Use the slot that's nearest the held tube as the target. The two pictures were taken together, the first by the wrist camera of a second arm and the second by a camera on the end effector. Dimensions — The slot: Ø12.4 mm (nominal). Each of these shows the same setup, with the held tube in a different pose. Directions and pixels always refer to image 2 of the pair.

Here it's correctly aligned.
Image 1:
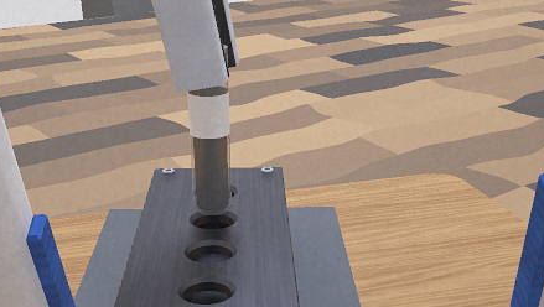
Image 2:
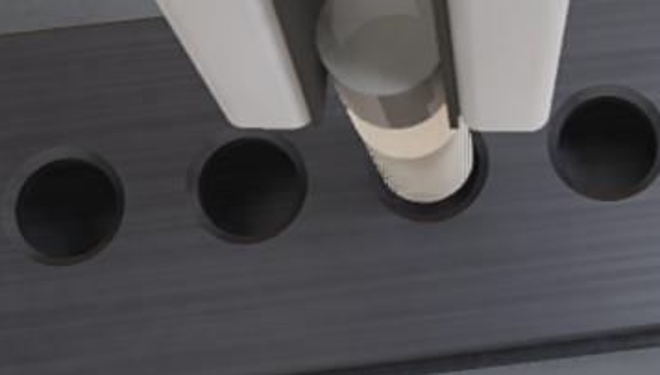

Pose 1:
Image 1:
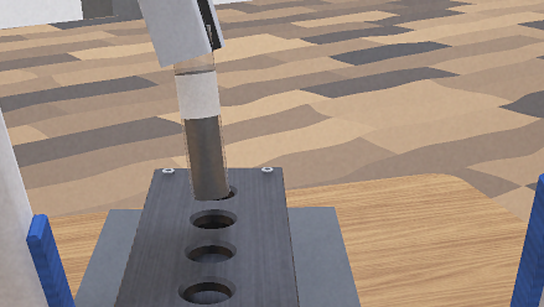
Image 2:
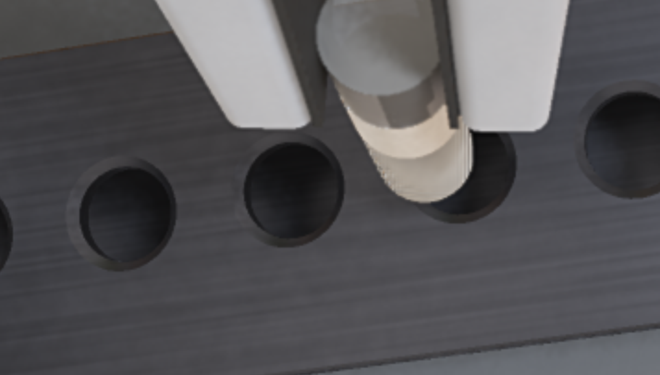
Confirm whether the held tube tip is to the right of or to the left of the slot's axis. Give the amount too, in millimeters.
2.3 mm left
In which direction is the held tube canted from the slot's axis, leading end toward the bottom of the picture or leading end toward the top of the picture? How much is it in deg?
6° down
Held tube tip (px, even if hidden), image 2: [425, 156]
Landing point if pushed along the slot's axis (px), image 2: [440, 164]
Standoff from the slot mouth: 8.4 mm
